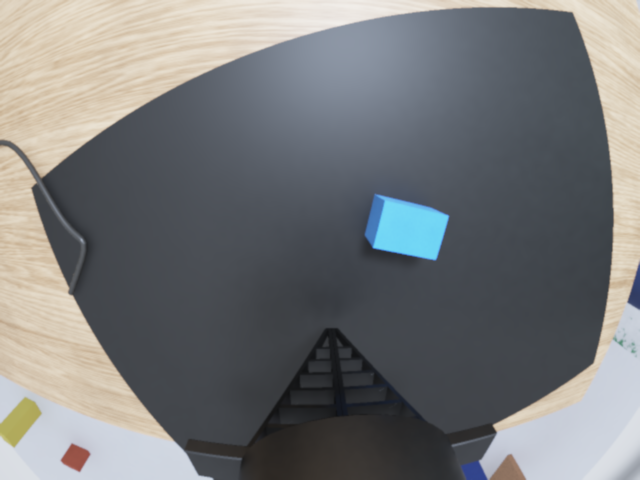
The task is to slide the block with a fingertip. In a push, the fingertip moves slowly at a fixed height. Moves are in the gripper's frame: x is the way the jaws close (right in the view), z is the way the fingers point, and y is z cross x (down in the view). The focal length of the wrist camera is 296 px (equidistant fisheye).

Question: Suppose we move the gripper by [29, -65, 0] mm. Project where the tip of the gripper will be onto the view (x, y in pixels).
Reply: [390, 217]

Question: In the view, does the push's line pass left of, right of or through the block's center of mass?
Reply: Left of it

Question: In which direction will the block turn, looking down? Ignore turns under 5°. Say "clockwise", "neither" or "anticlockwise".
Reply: clockwise

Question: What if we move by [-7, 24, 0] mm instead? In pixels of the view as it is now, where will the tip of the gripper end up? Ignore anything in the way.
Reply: [319, 363]

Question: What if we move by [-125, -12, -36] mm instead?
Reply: [97, 335]
